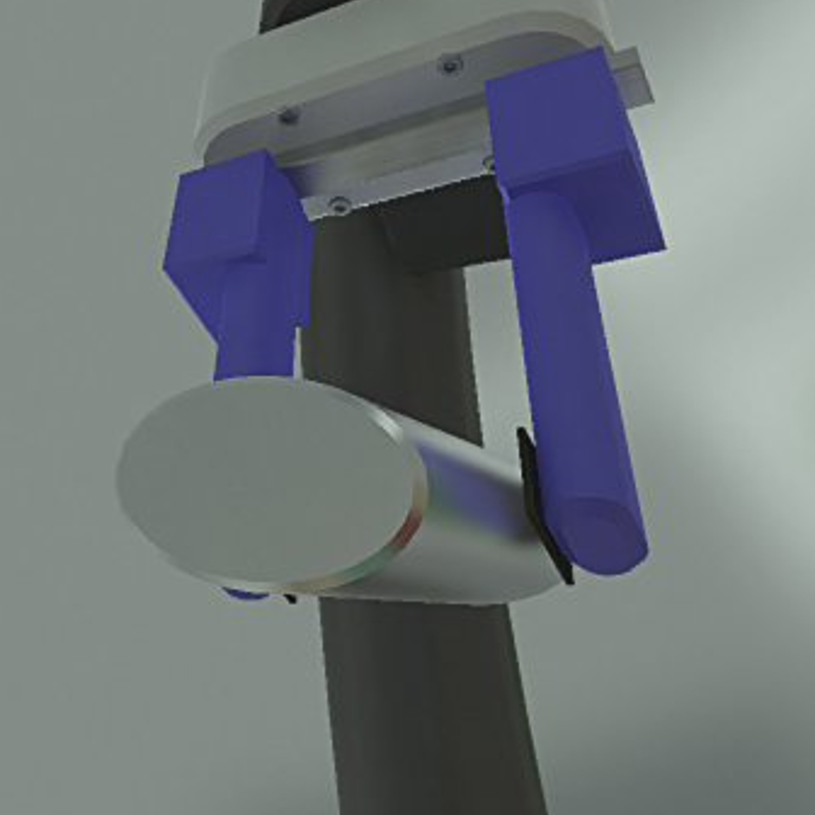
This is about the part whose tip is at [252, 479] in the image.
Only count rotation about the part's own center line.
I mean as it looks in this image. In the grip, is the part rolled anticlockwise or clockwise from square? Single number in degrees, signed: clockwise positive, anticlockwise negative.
9
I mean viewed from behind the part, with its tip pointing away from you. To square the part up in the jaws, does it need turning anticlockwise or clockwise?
clockwise
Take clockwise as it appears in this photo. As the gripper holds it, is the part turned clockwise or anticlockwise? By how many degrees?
9° clockwise
